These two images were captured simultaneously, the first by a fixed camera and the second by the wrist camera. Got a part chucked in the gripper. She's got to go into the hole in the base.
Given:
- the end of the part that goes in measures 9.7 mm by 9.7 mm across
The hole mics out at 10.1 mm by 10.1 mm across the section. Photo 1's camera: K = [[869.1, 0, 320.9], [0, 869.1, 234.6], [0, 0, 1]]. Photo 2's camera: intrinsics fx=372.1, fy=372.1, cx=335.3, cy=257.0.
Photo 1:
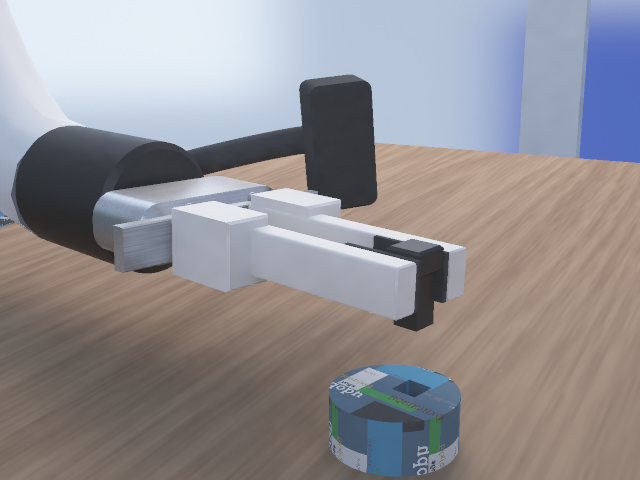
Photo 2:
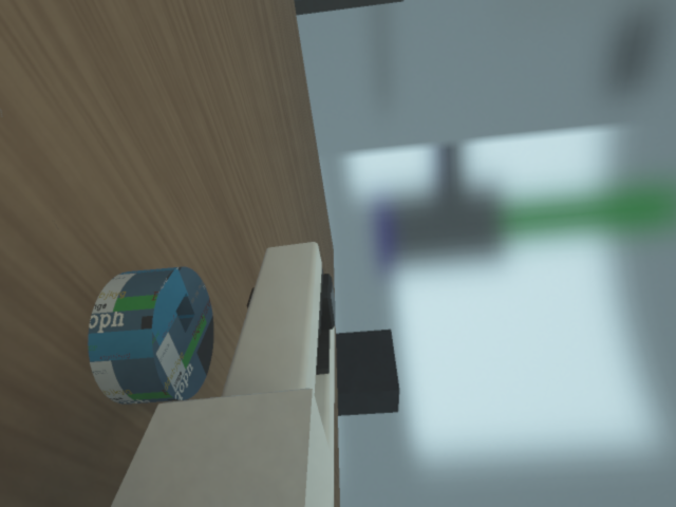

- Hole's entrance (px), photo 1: [411, 388]
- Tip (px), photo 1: [413, 324]
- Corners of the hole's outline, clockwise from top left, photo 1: [391, 388], [409, 379], [432, 387], [414, 397]
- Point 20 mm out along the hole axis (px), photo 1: [413, 335]
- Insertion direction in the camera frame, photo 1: [0.01, 0.96, 0.27]
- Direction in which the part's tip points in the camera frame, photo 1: [0.01, 0.96, 0.27]
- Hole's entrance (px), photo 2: [185, 312]
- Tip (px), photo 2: [252, 307]
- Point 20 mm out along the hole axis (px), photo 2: [241, 308]
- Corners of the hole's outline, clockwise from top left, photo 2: [186, 292], [194, 314], [185, 333], [175, 311]
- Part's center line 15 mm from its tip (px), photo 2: [295, 303]
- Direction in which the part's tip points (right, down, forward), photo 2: [-0.99, 0.09, 0.06]
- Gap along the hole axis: 24.1 mm
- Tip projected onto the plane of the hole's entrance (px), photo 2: [185, 312]
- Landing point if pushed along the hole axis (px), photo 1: [411, 388]

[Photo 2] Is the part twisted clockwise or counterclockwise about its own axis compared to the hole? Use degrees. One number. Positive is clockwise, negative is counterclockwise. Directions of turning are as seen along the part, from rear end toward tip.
0

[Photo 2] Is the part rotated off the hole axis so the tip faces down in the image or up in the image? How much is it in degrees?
0 deg
